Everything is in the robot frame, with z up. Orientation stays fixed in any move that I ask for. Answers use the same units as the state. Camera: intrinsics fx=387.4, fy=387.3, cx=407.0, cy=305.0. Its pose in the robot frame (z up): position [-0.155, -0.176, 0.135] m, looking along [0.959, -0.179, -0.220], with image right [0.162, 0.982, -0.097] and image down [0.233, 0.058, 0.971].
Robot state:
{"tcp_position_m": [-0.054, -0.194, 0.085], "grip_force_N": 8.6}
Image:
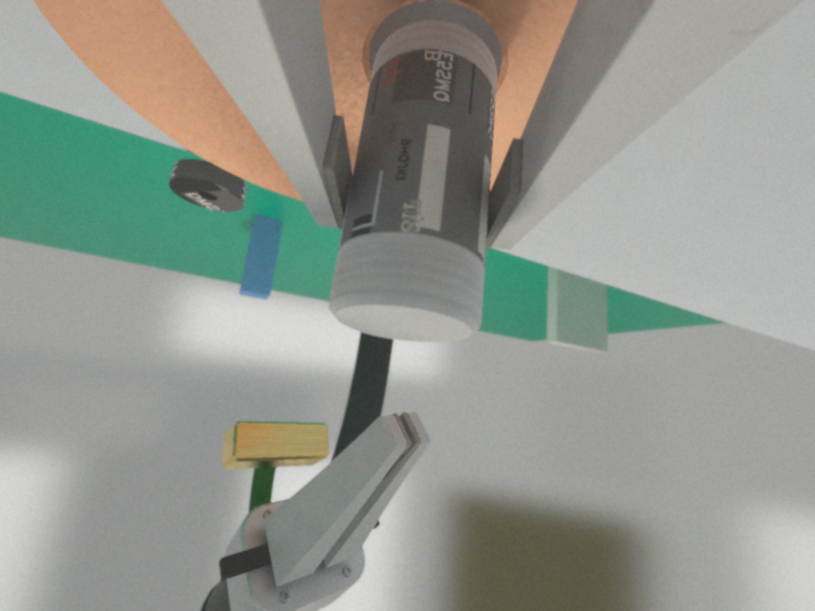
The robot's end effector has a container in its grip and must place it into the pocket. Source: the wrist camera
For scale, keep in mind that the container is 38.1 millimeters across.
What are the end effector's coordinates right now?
[-0.054, -0.194, 0.085]

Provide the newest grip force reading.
8.6 N

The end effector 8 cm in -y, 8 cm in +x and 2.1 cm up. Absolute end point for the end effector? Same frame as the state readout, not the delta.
[0.026, -0.274, 0.106]
